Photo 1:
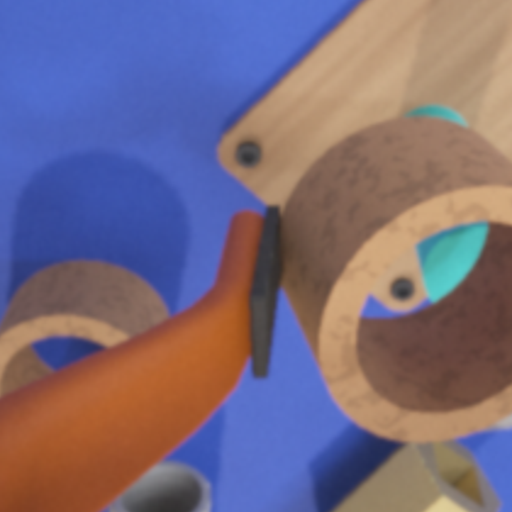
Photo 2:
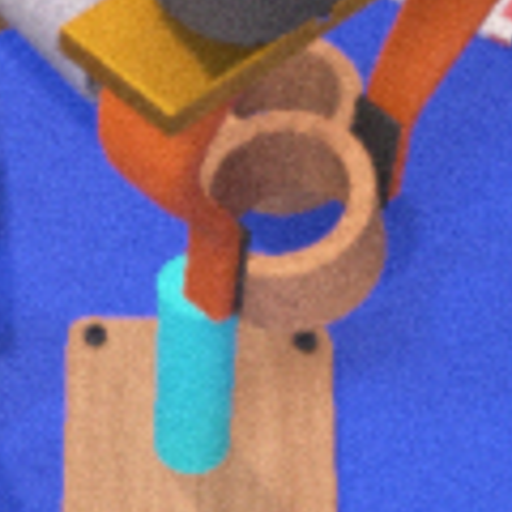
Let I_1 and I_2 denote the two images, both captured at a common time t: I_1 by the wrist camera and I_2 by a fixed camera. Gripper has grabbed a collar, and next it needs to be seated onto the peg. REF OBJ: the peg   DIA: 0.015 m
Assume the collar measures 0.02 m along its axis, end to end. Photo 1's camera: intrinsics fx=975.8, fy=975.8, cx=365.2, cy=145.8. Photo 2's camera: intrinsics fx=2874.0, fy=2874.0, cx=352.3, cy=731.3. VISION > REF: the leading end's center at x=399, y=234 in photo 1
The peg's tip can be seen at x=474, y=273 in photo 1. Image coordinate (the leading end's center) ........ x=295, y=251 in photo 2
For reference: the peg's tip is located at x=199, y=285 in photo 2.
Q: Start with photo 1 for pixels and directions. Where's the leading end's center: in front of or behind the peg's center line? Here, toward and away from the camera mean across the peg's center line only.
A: In front
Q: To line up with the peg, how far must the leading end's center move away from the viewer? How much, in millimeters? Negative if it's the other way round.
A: +14.7
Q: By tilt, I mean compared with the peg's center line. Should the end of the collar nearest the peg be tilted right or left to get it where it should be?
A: right
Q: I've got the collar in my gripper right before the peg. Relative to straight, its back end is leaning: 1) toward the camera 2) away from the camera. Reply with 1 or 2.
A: 2
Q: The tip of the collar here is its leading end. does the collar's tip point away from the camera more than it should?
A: no
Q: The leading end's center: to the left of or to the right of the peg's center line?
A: Left
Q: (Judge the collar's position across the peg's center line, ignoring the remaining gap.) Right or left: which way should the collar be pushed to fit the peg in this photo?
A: It should be pushed to the right.
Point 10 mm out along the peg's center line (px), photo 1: x=487, y=310
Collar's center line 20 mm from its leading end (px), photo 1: x=462, y=320
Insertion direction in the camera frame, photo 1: [-0.07, -0.39, 0.92]
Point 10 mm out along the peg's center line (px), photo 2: x=201, y=249
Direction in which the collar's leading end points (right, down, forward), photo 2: [0.12, 0.35, 0.93]
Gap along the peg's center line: 9.8 mm
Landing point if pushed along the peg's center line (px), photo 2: x=292, y=286
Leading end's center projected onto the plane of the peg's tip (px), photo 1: x=392, y=200
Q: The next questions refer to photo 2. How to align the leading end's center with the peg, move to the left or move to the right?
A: Left
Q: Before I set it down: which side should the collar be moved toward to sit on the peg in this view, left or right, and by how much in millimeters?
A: Left, 16.9 millimeters
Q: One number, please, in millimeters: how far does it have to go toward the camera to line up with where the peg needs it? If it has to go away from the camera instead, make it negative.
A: +1.5 mm
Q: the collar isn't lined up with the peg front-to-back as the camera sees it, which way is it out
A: back, away from the camera
